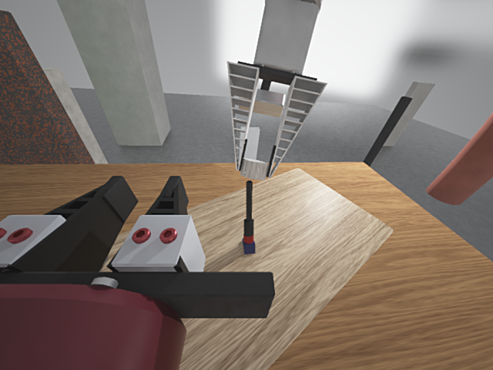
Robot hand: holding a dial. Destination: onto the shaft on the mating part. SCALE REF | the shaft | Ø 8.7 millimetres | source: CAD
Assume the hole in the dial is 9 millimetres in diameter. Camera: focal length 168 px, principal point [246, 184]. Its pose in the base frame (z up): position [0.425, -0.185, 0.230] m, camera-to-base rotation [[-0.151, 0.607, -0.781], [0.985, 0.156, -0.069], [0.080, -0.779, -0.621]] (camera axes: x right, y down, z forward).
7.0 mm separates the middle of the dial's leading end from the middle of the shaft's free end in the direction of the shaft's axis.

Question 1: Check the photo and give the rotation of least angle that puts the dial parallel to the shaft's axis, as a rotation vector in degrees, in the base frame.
[11, 2, 5]
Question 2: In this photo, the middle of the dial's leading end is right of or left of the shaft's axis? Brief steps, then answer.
Leading end at [252, 176], shaft at [249, 180]
Gap along the axis ≈ 7.0 mm
Pushed straight on, it lands at [252, 181]
Its miss has a component of 3.3 px right
Scale that way ≈ 0.74 px/mm
Offset = 3.3 / 0.74 = 4.5 mm
So: Right
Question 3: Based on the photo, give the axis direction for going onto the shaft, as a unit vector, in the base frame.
[0.40, 0.13, -0.91]
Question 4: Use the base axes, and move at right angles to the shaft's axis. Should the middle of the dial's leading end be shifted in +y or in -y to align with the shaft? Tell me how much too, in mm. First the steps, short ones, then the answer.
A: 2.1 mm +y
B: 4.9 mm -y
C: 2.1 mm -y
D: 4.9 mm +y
Move right ≈ -4.5 mm, along [-0.12, 0.99, 0.08]
Move away from the camera ≈ 5.6 mm, along [-0.91, -0.08, -0.41]
y: -4.5 × 0.99 + 5.6 × -0.08 = -4.9 mm
So: B
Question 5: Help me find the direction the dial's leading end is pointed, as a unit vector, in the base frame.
[0.43, -0.08, -0.90]
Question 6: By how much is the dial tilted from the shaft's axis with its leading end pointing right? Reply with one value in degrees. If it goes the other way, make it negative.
-12
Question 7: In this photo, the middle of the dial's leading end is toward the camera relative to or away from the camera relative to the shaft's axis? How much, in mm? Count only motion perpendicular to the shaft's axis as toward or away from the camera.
Can't tell exactly from this view: somewhere between 13.0 mm toward and 12.0 mm away. A closer look or another angle would help.
